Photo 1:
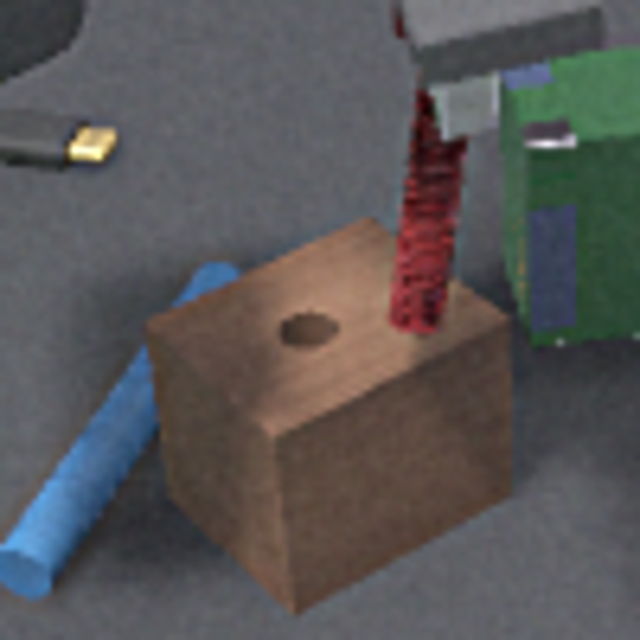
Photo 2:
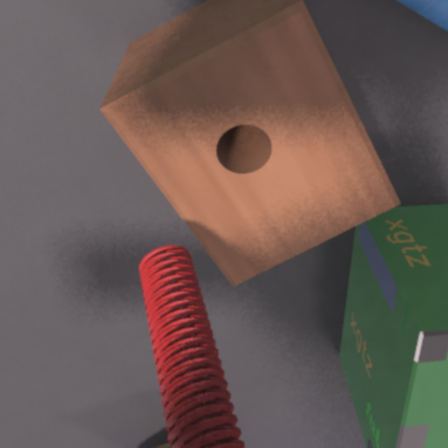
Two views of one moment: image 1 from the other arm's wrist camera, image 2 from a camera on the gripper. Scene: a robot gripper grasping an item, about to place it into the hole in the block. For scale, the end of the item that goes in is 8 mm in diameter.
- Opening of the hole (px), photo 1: (307, 330)
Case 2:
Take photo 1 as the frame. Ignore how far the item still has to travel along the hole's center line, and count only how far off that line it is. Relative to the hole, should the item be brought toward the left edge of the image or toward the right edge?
It should be brought toward the left edge.
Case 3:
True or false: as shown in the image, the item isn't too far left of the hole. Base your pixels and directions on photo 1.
True
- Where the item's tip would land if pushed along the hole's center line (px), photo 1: (418, 370)
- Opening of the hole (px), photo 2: (244, 149)
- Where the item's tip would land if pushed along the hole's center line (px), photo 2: (168, 227)
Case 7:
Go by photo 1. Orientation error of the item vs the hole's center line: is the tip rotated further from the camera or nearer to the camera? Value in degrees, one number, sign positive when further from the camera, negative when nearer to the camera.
-14
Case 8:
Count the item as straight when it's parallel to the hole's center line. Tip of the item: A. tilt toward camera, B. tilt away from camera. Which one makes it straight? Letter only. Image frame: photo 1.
B
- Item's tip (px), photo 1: (415, 324)
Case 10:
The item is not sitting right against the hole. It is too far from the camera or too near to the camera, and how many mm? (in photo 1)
Too near to the camera, by 11.1 mm.
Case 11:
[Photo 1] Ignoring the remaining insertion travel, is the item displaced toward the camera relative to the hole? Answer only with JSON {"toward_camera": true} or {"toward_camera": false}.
{"toward_camera": true}
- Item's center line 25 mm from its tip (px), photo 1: (437, 148)
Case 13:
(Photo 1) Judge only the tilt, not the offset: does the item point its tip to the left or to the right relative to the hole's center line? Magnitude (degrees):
Left, 10 degrees
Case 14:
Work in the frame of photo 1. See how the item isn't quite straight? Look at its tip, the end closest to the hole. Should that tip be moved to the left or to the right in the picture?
Right
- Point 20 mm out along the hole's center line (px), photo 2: (258, 231)
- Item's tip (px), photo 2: (165, 261)
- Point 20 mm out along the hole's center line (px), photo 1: (296, 213)
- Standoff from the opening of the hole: 8.0 mm
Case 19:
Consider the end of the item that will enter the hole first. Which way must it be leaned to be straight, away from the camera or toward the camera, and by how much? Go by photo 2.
Away from the camera, 12°
